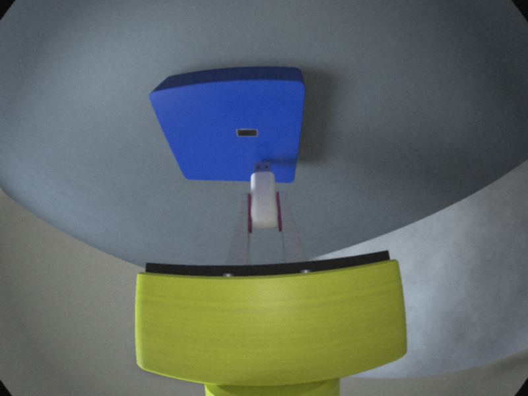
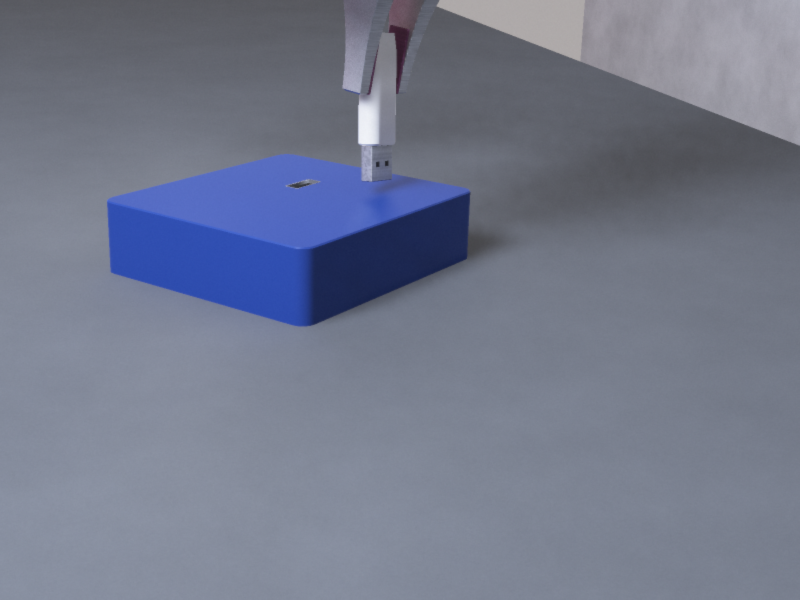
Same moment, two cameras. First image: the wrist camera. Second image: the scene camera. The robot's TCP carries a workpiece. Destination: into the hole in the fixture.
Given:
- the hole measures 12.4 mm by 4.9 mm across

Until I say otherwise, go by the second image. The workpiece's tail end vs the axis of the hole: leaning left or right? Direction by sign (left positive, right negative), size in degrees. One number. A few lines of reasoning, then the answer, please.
Leading end at (376,180)
30 mm back along its center line: (377,90)
If it were straight, that would be at (378,91)
The difference has a component of 0.7 px left
At about 3.02 px/mm, that's 0.7 / 3.02 = 0.2 mm
Its tail end leans asin(0.2 / 30) = 0° that way
So: 0
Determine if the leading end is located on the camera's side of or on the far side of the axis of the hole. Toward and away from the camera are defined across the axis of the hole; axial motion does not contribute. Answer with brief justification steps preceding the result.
The second image: leading end at (376,180), hole at (303,183)
The first image: leading end at (262,164), hole at (247,132)
Let g be the gap along the axis, d the offset away from the second image's camera, and s the offset to the right in the second image
s ≈ 24.9 mm
In the second image it looks 1.4 mm out along the axis: 0.97 g + 0.24 d - 0.01 s = 1.4
In the first image it looks 19.1 mm out along the axis: 0.61 g - 0.62 d + 0.48 s = 19.1
Solving: g = 3.7 mm, d = -7.9 mm
So: Camera's side
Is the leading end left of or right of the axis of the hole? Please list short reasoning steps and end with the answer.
Leading end at (376,180), hole at (303,183)
Gap along the axis ≈ 3.6 mm
Pushed straight in, it lands at (376,190)
Its miss has a component of 73.4 px right
Scale that way ≈ 2.94 px/mm
Offset = 73.4 / 2.94 = 25.0 mm
So: Right
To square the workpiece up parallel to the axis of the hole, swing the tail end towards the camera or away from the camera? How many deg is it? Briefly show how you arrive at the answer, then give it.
If it were straight, the workpiece would be seen about 76° from end-on
It's seen about 85° from end-on
Its tail end leans 85 - 76 = 9° away from the camera, so its leading end points towards the camera
So: Towards, 9°
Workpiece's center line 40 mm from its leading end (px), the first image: (264,211)
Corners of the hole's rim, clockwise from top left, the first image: (236,129), (256,129), (257,135), (237,135)
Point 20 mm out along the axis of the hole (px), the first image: (242,154)
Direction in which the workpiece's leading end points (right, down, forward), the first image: [-0.03, -0.77, 0.63]
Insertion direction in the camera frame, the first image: [0.08, -0.83, 0.55]
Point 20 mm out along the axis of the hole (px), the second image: (303,126)
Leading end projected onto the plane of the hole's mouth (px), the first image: (262,160)
